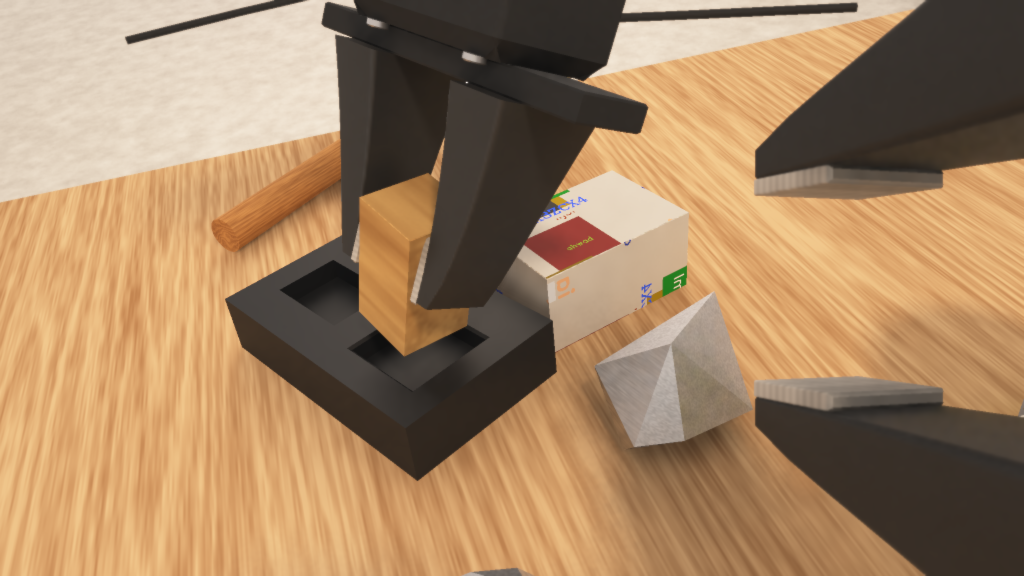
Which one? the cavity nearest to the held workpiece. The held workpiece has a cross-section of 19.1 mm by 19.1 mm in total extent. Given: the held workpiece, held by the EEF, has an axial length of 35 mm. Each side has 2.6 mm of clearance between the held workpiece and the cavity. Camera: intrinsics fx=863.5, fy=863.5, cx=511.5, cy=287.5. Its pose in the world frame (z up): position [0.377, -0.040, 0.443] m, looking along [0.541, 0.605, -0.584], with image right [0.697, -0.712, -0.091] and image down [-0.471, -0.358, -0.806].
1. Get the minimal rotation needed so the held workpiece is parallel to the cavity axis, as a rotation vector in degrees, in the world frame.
[-11, -5, 0]

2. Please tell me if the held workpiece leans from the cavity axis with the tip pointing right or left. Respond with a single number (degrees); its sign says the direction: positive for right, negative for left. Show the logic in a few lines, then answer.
Tip at (413, 319)
30 mm back along its center line: (418, 221)
If it were straight, that would be at (392, 216)
The difference has a component of 24.4 px right
At about 4.42 px/mm, that's 24.4 / 4.42 = 5.5 mm
Its top leans asin(5.5 / 30) = 11° that way, so its tip points left
=> -11

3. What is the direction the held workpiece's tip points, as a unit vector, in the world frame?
[-0.09, 0.20, -0.98]

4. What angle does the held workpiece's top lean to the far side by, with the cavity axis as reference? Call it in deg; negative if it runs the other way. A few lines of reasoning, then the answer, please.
If it were straight, the held workpiece would be seen about 53° from end-on
It's seen about 47° from end-on
Its top leans 53 - 47 = 6° to the near side, so its tip points to the far side
=> -6

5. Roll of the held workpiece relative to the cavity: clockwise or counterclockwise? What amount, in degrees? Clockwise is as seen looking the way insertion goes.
Clockwise, 5°

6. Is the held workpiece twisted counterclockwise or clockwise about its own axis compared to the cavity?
Clockwise

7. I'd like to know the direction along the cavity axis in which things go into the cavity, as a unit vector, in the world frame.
[0.00, 0.00, -1.00]

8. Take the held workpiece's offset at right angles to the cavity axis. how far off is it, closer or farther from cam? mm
farther, 0.6 mm

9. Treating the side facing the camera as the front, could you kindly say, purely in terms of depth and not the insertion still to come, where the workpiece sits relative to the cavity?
Behind it

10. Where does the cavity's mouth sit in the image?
(418, 342)

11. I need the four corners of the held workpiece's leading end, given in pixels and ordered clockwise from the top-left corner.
(359, 311), (421, 284), (467, 326), (404, 357)

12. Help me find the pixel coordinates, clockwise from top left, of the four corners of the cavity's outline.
(351, 348), (423, 302), (485, 337), (412, 389)

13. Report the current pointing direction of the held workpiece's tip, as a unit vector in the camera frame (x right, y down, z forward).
[-0.11, 0.76, 0.64]

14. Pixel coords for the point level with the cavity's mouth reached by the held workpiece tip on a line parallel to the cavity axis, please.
(417, 341)

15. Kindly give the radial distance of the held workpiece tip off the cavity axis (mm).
0.6 mm
